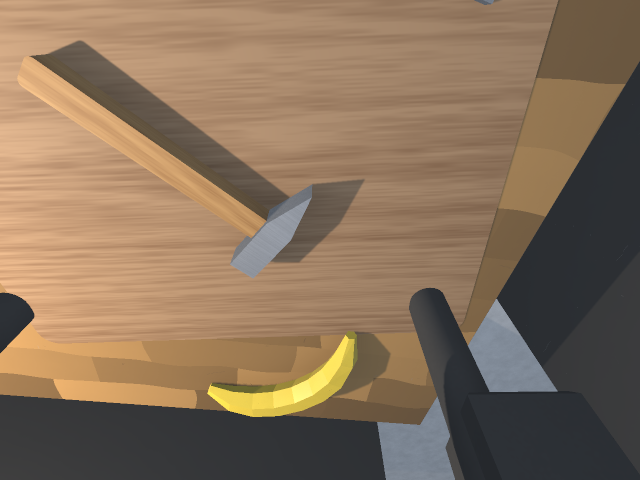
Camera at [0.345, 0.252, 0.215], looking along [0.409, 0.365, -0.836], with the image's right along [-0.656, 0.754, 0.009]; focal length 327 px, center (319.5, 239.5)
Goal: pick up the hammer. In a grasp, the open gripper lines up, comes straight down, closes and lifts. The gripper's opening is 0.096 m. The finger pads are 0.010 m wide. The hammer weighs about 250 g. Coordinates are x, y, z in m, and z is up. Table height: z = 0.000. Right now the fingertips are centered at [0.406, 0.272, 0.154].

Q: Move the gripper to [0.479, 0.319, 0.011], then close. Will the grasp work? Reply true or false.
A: true

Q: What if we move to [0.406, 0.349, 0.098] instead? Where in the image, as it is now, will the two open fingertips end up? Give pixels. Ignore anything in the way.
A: [287, 298] and [486, 296]

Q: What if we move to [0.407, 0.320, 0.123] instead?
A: [220, 308] and [467, 306]
